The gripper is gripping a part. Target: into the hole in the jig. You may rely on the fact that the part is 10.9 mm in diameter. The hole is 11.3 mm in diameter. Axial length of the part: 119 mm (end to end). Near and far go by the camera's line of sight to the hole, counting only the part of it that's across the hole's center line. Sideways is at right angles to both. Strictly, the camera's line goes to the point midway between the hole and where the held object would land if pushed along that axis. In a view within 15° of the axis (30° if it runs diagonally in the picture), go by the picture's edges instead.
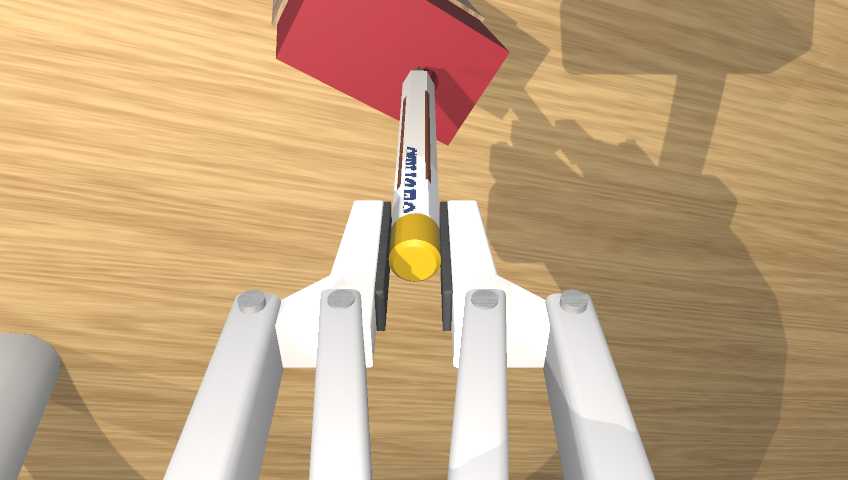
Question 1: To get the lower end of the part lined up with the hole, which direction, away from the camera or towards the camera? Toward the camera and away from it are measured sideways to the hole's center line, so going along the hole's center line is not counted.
away
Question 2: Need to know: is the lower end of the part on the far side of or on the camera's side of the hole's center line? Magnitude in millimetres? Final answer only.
camera's side, 9.9 mm
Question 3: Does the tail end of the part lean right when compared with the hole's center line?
no
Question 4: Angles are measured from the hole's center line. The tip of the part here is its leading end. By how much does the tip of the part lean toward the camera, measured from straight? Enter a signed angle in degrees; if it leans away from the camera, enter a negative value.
-5°
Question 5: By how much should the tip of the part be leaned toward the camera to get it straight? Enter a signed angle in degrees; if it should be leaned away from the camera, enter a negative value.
5°
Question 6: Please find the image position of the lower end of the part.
(418,68)
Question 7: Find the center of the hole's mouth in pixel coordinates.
(424,82)
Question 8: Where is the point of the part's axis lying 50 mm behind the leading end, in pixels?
(417,124)
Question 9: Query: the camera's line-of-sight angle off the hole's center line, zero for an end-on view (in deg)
23°
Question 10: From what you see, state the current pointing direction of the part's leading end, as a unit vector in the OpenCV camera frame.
[0.00, -0.57, 0.82]
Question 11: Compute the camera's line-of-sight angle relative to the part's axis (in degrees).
19°
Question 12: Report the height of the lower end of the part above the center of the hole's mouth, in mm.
9.0 mm
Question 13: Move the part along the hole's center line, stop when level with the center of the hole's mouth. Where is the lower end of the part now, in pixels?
(414,60)
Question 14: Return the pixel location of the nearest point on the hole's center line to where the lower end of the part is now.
(428,91)
